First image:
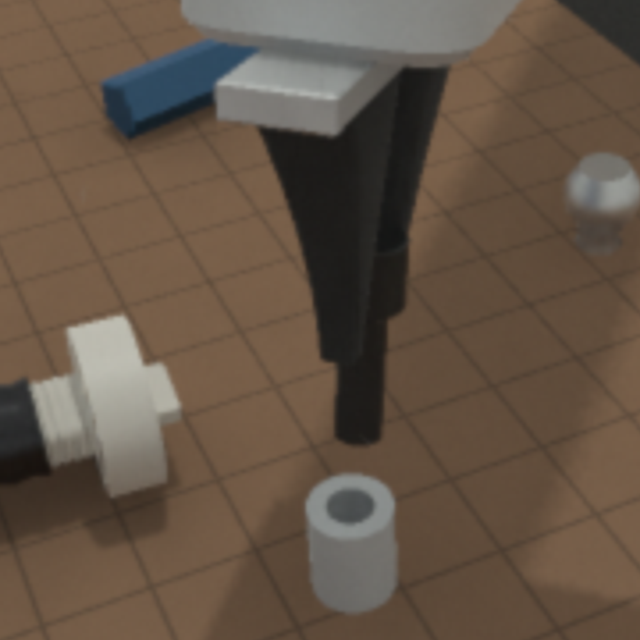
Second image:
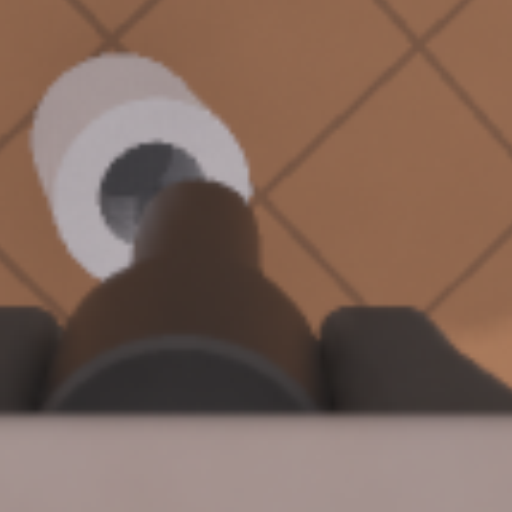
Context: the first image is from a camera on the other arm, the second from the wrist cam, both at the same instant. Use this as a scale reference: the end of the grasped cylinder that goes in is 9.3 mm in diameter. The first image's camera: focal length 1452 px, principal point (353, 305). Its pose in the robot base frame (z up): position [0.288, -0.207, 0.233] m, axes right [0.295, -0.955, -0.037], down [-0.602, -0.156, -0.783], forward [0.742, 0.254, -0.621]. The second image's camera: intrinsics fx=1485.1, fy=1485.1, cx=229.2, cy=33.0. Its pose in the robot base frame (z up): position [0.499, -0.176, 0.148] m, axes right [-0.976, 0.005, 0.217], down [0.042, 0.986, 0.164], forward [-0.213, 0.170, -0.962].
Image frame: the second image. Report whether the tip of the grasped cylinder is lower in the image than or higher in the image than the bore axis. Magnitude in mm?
2.4 mm higher

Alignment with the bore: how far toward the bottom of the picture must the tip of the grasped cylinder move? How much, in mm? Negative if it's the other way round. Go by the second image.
2.4

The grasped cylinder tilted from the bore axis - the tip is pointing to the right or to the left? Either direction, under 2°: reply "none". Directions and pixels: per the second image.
right
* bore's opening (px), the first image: (350, 506)
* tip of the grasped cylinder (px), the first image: (358, 433)
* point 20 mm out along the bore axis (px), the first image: (346, 432)
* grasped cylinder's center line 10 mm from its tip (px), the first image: (360, 387)
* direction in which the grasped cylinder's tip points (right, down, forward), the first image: [-0.03, 0.89, 0.45]
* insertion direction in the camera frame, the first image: [0.04, 0.78, 0.62]
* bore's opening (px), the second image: (153, 195)
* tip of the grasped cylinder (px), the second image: (198, 238)
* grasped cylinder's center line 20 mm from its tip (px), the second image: (191, 334)
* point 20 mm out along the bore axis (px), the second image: (197, 267)
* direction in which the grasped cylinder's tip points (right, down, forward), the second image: [0.00, -0.16, 0.99]
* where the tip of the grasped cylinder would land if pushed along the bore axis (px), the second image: (152, 169)
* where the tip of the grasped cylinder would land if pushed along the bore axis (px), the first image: (361, 508)

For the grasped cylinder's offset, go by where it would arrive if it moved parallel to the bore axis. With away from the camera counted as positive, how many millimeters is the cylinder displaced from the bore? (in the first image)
-0.8 mm
